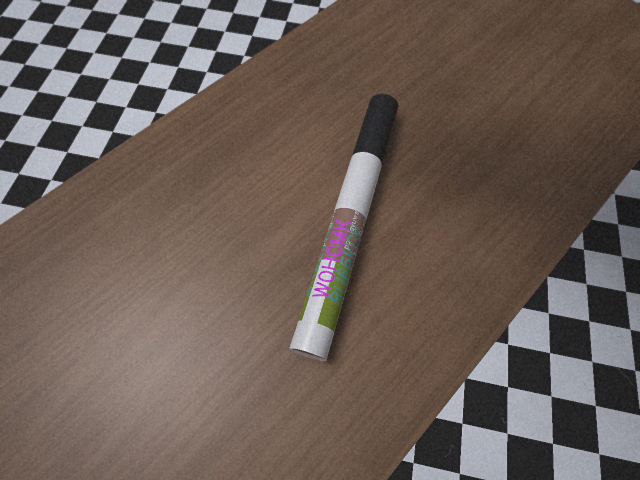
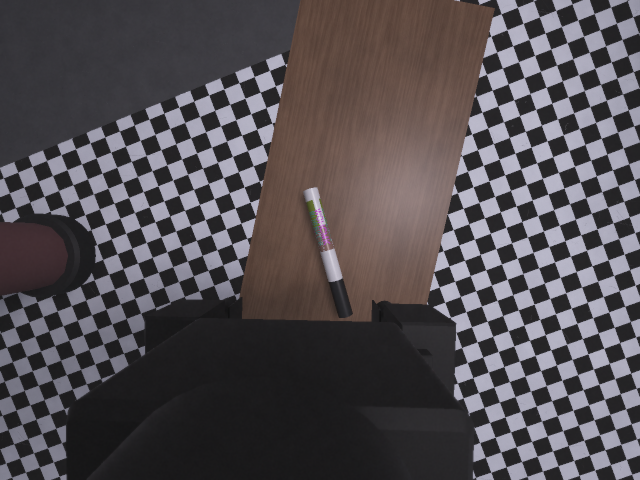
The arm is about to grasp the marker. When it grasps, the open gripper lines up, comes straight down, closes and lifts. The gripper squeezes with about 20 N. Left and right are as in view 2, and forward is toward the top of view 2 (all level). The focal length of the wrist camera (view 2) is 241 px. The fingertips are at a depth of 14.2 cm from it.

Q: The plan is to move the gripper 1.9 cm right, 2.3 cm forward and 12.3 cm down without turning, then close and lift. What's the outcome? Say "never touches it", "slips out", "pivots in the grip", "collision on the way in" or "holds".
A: holds

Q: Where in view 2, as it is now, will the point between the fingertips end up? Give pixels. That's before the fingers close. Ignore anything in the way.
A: (332, 258)

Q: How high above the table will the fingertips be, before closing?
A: 0.4 cm

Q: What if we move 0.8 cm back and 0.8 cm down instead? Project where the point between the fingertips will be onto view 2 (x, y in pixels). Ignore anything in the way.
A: (307, 325)

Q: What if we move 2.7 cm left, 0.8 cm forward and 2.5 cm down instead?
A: (270, 293)

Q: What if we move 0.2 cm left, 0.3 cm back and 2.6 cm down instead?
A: (306, 309)

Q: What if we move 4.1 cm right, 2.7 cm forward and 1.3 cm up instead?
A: (381, 276)
